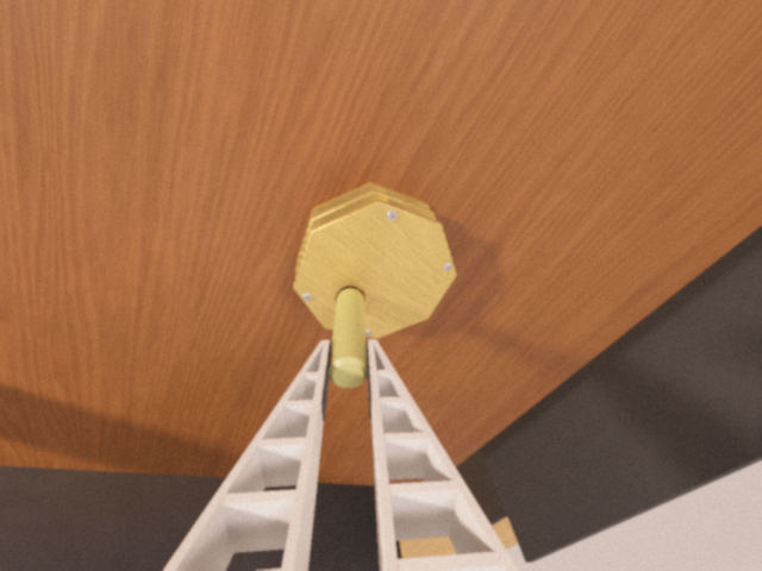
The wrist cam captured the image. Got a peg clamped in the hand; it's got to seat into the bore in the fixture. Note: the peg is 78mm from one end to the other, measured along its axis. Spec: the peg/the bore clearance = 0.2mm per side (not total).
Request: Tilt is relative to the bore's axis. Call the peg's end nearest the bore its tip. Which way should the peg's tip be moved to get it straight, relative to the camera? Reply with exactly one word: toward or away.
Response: toward
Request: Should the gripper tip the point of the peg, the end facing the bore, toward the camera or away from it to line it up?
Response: Toward the camera
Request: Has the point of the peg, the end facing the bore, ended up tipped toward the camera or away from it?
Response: Away from it
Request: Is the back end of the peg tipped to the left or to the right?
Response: left
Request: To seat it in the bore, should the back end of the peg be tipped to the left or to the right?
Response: right
